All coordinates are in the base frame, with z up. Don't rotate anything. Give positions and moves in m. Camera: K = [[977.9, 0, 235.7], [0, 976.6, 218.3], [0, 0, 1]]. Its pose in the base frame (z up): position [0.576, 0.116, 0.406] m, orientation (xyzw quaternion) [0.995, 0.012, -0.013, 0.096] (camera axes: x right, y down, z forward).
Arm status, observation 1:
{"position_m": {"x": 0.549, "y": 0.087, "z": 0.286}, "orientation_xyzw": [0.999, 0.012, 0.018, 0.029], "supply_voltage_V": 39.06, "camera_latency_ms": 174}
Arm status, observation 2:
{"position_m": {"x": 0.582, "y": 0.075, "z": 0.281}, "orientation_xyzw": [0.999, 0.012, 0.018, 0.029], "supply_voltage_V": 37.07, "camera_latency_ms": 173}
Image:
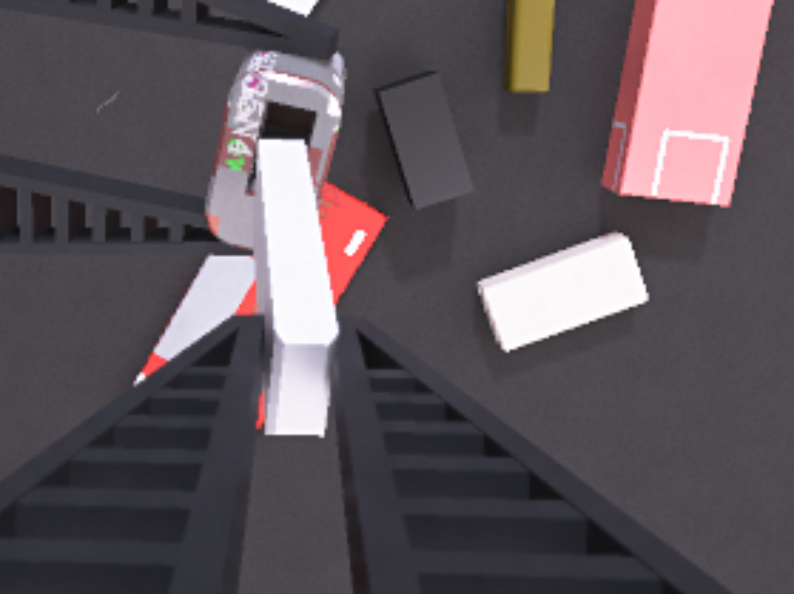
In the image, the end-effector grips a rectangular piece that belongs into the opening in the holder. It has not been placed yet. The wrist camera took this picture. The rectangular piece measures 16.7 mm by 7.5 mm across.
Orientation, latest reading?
[0.999, 0.012, 0.018, 0.029]
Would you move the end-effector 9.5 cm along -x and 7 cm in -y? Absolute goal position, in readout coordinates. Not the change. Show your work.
Now at {"x": 0.582, "y": 0.075, "z": 0.281}
Move by {"x": -0.095, "y": -0.070, "z": 0.000}
x: 0.582 - 0.095 = 0.487
y: 0.075 - 0.070 = 0.005
z: 0.281 + 0.000 = 0.281
=> {"x": 0.487, "y": 0.005, "z": 0.281}
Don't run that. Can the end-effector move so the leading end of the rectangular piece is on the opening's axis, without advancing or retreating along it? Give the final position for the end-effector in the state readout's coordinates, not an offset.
{"x": 0.582, "y": 0.076, "z": 0.281}
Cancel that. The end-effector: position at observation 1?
{"x": 0.549, "y": 0.087, "z": 0.286}
